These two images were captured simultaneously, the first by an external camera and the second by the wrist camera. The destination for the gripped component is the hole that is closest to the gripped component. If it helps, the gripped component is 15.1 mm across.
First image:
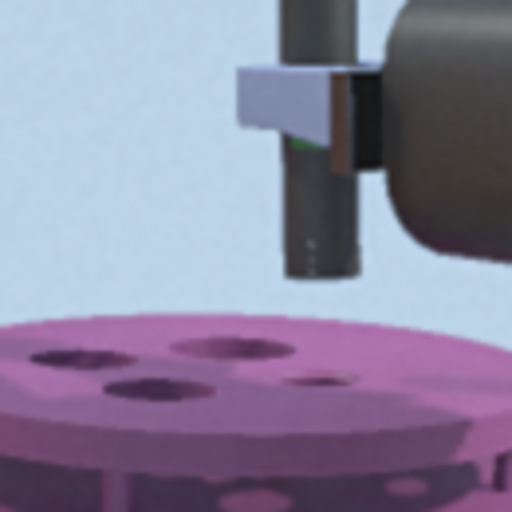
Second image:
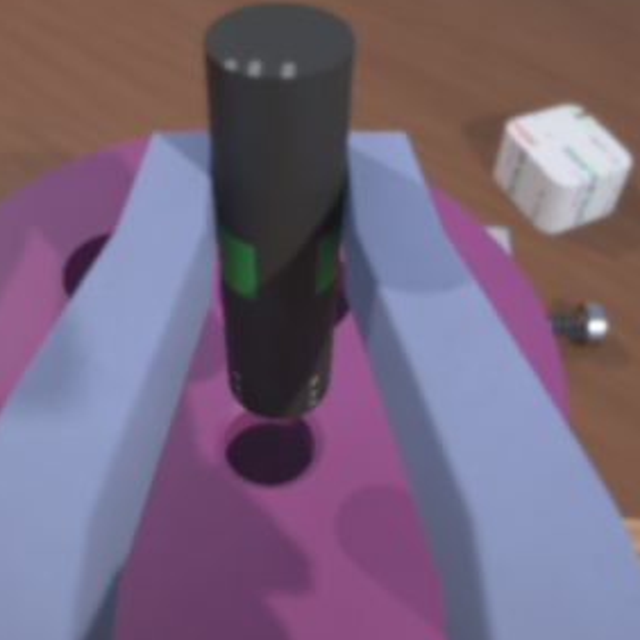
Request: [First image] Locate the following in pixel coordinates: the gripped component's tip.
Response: [322, 276]
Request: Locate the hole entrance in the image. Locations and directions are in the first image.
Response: [314, 377]
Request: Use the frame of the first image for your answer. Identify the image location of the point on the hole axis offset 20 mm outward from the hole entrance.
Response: [317, 274]
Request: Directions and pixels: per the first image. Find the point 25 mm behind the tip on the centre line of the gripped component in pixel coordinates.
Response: [319, 145]
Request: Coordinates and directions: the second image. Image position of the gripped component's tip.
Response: [279, 376]
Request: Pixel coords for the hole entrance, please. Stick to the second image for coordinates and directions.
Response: [269, 440]
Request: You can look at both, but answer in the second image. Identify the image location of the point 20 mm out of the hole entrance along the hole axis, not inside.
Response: [271, 374]
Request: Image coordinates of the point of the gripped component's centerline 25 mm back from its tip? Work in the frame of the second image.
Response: [279, 258]
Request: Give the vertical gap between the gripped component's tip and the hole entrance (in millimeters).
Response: 19.6
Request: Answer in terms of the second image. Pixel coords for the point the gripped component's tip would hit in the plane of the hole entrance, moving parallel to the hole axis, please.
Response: [275, 440]
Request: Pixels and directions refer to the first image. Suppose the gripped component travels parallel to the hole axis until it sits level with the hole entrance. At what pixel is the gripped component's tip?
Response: [319, 376]
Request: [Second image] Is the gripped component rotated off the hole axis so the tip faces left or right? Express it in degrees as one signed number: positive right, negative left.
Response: 2
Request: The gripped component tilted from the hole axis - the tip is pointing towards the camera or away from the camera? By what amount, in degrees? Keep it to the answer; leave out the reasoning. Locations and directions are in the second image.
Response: 3° towards
